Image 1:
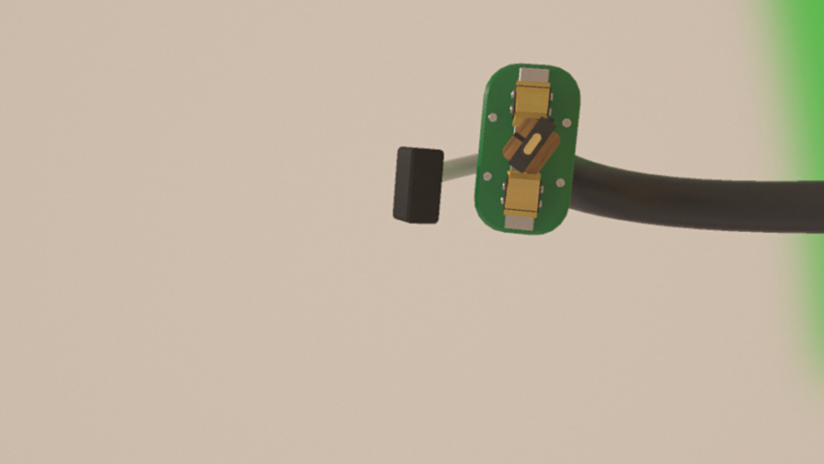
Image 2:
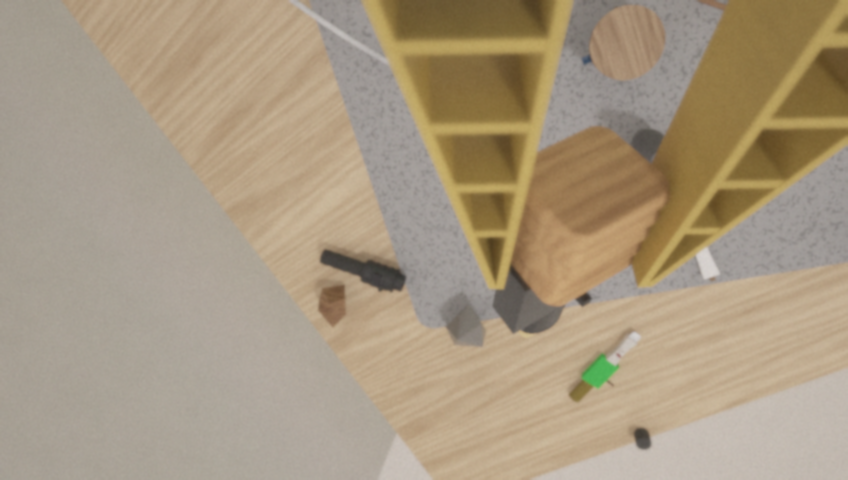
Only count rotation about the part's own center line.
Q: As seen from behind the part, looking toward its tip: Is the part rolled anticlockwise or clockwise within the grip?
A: Anticlockwise
